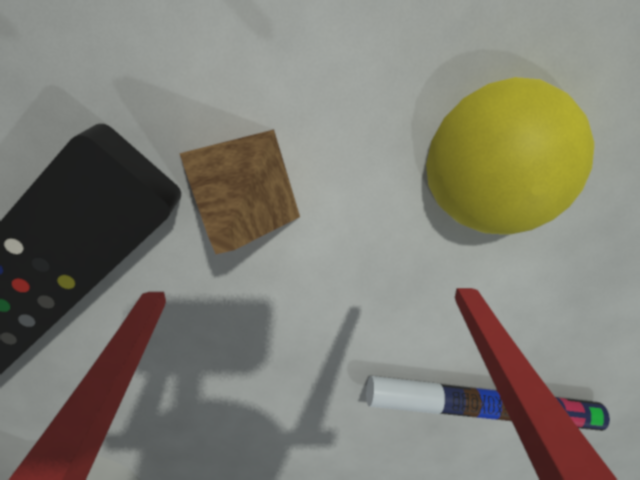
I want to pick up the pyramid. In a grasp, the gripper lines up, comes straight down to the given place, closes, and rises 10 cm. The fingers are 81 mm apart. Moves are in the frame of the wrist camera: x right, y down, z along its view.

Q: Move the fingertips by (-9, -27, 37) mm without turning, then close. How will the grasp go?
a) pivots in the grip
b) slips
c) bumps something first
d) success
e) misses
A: d

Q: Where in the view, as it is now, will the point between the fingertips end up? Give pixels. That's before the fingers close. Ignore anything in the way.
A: (288, 207)

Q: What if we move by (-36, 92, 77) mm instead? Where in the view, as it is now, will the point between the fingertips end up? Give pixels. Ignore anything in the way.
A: (237, 470)

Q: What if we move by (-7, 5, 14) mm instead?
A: (288, 303)
